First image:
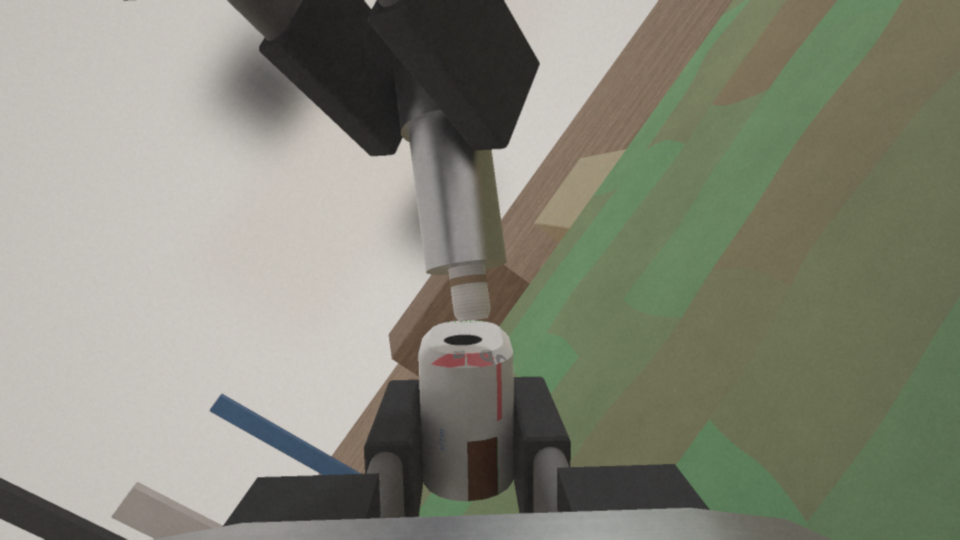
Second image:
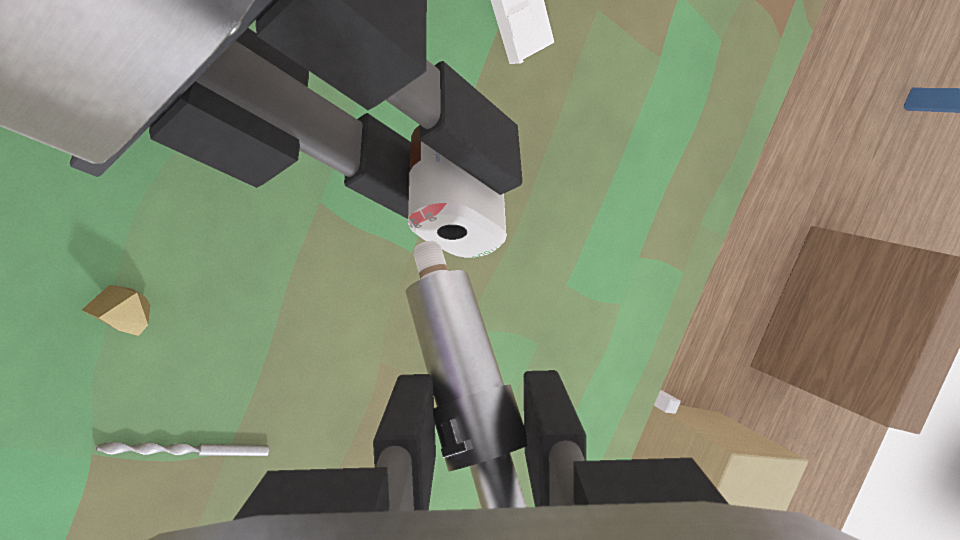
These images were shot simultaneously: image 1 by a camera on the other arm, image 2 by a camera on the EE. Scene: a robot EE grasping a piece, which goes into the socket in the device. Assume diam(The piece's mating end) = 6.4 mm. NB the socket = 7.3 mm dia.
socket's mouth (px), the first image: (463, 339)
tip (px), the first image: (473, 319)
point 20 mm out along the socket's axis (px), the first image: (460, 233)
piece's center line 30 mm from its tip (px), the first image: (451, 155)
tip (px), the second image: (425, 245)
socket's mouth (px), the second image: (452, 232)
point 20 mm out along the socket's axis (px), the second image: (452, 310)
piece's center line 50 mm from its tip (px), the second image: (493, 470)
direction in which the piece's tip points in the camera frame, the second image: [-0.30, -0.92, 0.27]
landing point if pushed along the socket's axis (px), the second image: (426, 223)
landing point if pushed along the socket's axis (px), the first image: (473, 350)

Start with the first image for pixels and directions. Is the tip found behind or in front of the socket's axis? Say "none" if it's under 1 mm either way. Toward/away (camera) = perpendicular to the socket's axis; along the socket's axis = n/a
in front

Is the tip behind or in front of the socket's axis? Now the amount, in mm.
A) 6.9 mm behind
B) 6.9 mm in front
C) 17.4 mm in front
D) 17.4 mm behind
B

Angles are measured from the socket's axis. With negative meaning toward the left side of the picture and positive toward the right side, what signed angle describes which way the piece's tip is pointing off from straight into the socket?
+6°

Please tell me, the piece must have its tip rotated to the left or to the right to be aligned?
To the left.

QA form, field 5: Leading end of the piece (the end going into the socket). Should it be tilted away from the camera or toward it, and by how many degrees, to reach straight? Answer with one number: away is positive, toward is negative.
17°

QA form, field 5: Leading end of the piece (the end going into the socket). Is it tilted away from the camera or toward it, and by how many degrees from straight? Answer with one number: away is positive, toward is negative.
-17°

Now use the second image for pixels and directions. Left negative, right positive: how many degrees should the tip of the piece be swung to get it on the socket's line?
16°

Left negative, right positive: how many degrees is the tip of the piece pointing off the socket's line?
-16°
